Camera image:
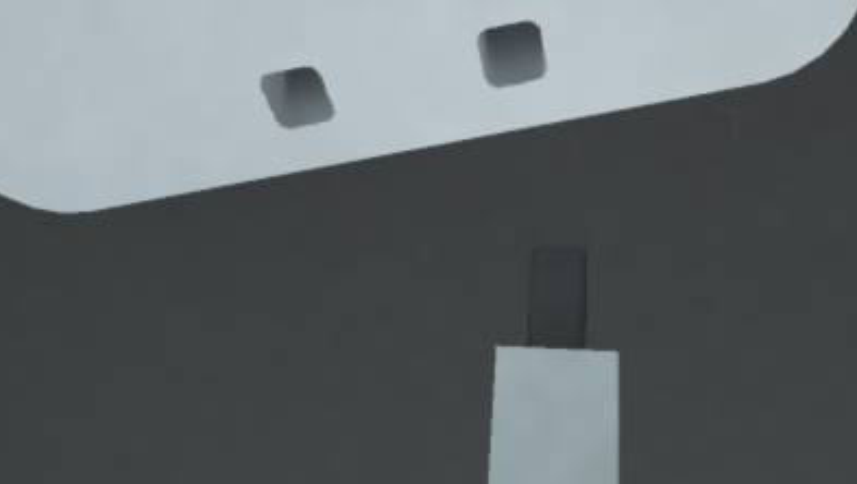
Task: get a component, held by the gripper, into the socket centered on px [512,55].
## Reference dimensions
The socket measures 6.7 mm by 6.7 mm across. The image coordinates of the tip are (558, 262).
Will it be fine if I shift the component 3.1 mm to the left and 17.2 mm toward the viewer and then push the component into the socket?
No. Tilt the component's back end 6° to the right and 10° toward the viewer, pivoting on its tip. Turn it 12° anticlockwise, as seen from its back end. Then make that move, and slide it straight in.
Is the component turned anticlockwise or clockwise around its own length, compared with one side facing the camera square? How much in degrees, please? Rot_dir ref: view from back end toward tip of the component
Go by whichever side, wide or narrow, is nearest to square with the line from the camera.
clockwise, 2°
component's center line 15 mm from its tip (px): (554, 378)
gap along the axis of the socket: 12.8 mm
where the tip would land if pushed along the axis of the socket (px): (551, 187)
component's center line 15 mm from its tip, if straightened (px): (567, 363)
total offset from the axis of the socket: 17.5 mm
